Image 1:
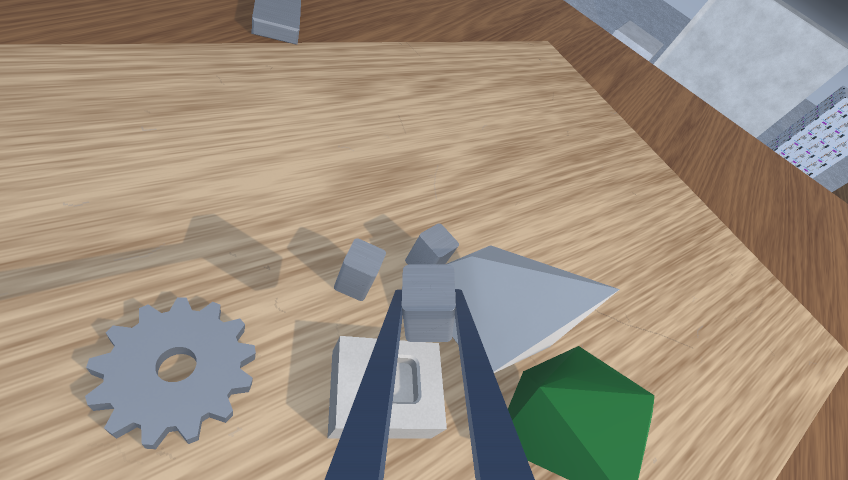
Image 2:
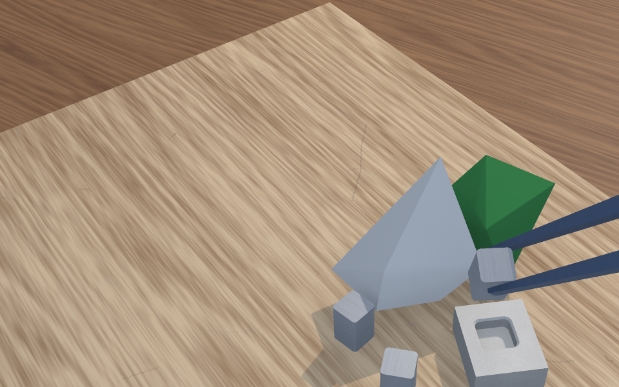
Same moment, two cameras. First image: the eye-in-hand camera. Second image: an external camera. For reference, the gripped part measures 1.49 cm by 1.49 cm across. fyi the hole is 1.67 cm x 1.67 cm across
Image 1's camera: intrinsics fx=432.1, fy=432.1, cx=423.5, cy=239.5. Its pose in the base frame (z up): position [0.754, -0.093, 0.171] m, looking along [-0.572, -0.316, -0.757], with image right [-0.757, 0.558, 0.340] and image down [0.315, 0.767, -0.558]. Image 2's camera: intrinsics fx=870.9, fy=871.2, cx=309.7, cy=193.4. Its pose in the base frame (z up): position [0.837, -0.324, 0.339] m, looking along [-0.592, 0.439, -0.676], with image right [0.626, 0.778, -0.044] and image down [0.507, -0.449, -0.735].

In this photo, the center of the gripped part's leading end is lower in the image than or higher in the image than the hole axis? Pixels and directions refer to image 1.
higher
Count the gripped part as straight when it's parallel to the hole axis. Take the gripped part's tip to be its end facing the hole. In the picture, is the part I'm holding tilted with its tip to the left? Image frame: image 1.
No
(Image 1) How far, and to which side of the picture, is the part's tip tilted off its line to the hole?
20° to the right
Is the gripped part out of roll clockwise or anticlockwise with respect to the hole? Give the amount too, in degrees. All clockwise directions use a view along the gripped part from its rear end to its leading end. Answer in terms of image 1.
clockwise, 4°
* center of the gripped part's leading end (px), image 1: (428, 320)
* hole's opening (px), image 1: (397, 378)
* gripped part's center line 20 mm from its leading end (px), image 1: (428, 290)
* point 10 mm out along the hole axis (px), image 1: (405, 369)
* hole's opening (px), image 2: (495, 333)
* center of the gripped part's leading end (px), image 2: (486, 284)
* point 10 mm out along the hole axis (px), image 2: (498, 319)
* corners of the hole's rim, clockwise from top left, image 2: (473, 321), (508, 317), (518, 345), (482, 349)
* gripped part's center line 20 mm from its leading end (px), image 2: (495, 266)
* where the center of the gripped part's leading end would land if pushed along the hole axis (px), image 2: (479, 335)
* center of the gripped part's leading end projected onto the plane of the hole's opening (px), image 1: (396, 358)
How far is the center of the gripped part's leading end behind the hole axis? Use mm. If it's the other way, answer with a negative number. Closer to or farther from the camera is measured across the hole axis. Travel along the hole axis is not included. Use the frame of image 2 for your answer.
-2.7
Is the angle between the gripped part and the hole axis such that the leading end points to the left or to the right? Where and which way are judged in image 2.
left
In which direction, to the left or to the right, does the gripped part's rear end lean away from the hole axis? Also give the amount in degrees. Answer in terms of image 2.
right, 8°
